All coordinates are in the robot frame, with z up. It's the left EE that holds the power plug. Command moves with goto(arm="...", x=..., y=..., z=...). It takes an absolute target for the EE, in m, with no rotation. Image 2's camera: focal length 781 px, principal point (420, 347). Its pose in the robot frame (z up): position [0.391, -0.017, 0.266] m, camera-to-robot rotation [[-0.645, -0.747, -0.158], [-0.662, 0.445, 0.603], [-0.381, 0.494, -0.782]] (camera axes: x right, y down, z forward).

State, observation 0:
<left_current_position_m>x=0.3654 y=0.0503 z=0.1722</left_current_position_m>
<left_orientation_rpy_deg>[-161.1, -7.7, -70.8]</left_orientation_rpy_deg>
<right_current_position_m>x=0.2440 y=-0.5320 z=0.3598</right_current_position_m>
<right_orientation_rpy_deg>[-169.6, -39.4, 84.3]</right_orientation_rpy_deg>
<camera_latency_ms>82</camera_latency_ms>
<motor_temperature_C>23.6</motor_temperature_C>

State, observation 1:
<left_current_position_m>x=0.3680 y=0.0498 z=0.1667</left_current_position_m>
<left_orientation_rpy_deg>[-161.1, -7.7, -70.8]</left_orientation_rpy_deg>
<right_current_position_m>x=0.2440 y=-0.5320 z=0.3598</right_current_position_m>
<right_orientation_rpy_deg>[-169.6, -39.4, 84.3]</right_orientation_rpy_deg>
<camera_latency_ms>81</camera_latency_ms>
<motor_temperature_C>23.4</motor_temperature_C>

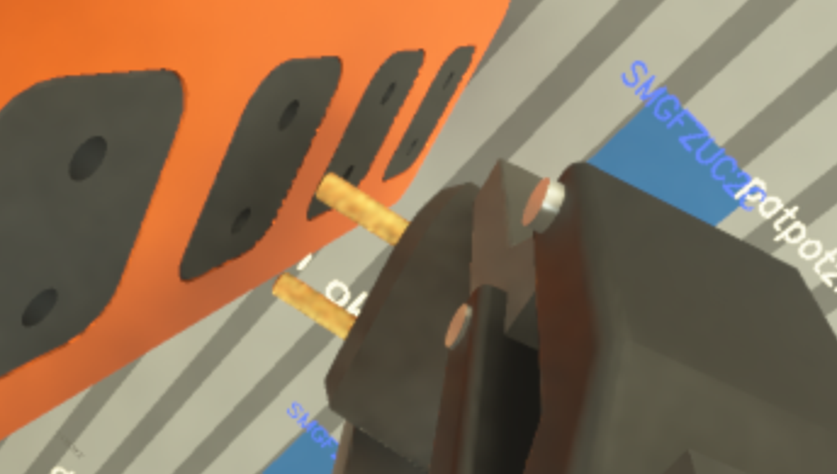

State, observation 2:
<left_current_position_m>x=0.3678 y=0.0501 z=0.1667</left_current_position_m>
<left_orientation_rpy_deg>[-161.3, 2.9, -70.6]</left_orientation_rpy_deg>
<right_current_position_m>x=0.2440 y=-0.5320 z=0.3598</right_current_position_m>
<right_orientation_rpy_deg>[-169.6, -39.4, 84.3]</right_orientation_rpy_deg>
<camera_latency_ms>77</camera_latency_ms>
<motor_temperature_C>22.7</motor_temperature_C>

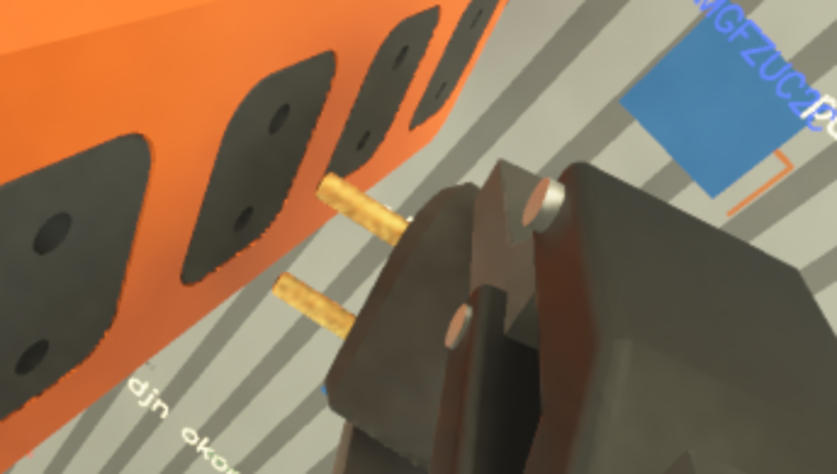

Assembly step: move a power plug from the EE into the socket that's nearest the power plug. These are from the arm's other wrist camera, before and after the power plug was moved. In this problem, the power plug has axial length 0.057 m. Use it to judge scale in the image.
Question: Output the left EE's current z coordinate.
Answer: 0.1667

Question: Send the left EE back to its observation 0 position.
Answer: goto(arm="left", x=0.3654, y=0.0503, z=0.1722)
